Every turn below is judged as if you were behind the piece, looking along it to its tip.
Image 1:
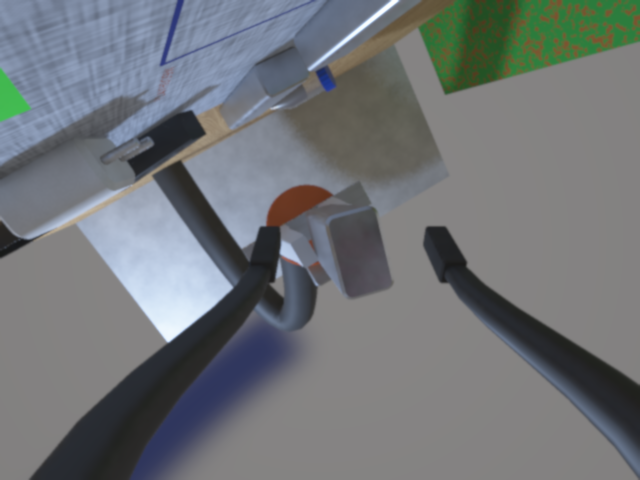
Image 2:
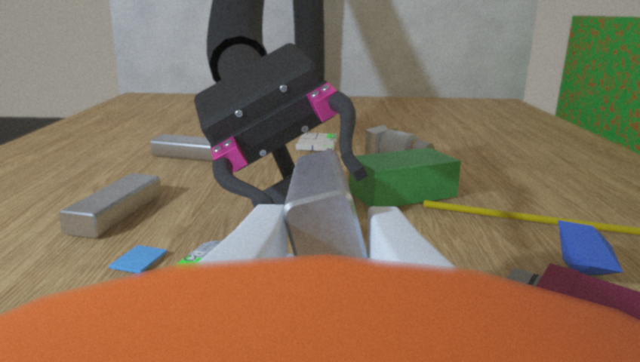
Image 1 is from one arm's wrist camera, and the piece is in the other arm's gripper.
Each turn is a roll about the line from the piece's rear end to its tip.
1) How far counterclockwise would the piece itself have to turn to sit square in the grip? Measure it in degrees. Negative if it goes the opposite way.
-15
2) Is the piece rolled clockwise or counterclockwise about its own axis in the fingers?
counterclockwise
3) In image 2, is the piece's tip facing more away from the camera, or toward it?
away
